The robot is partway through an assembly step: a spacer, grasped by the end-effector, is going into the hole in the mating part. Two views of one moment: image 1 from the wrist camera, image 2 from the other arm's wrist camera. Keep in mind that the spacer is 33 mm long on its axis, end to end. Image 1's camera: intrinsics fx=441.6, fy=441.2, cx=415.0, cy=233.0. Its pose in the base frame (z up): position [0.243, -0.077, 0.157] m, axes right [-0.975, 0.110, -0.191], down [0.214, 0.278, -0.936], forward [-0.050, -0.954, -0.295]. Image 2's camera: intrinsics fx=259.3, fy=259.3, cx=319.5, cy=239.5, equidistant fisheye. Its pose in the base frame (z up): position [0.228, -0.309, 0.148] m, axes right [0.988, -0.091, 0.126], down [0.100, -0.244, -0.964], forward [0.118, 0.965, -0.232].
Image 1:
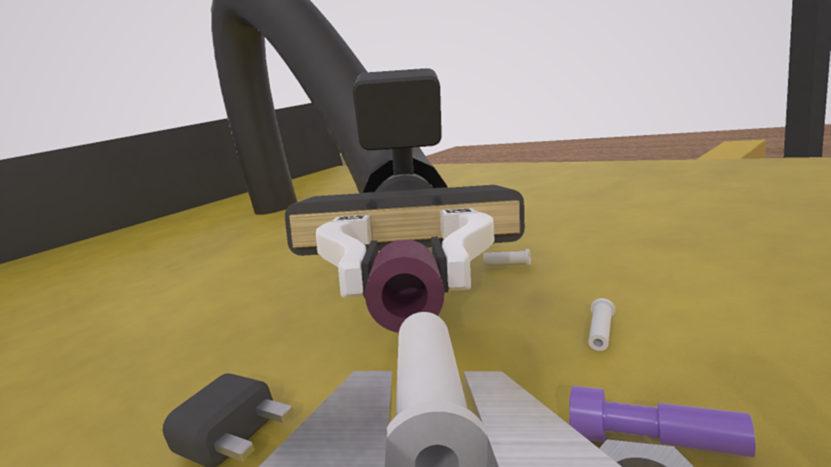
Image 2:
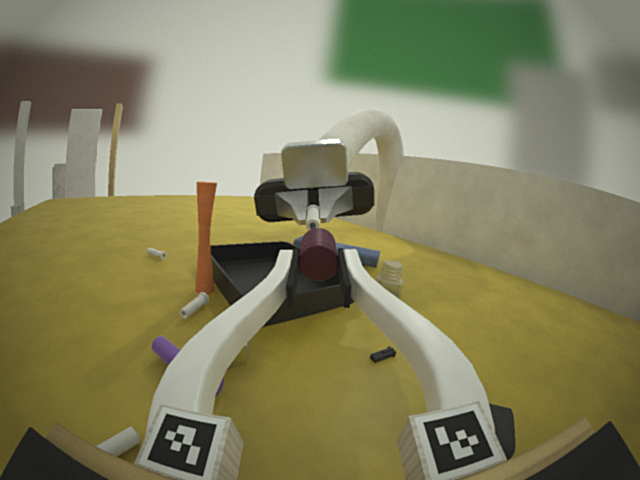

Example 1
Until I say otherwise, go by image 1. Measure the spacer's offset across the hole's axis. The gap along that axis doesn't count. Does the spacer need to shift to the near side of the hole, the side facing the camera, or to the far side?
far

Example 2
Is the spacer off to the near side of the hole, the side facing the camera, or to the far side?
near

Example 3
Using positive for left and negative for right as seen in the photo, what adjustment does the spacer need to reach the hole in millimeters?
+3 mm

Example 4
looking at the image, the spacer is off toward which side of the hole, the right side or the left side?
the right side
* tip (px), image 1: x=423, y=335
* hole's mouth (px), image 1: x=404, y=295
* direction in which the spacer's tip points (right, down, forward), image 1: [-0.02, -0.16, 0.99]
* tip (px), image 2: x=312, y=225
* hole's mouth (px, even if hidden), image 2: x=318, y=244
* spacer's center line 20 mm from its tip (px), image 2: x=313, y=217
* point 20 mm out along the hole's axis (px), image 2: x=318, y=231
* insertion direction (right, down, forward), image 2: [0.01, 0.37, -0.93]
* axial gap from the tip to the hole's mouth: 28 mm
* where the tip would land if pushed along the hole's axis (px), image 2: x=311, y=242
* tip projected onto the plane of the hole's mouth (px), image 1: x=419, y=289
